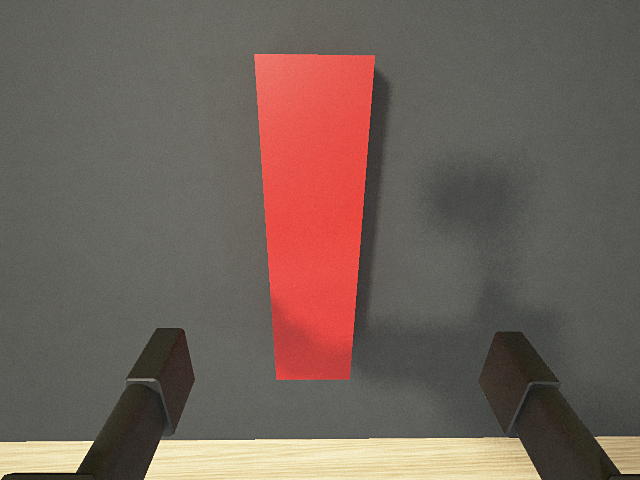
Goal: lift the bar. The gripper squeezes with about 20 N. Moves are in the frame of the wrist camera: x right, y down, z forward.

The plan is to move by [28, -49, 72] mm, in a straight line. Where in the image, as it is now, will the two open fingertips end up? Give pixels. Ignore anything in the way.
[286, 227] and [473, 230]

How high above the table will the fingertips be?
-2 mm

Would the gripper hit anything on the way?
Yes.

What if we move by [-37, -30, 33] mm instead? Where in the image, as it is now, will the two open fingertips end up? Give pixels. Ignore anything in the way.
[137, 266] and [371, 269]

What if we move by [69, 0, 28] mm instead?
[367, 334] and [606, 336]

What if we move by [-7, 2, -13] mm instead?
[152, 375] and [482, 378]

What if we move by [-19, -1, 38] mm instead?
[181, 326] and [407, 329]
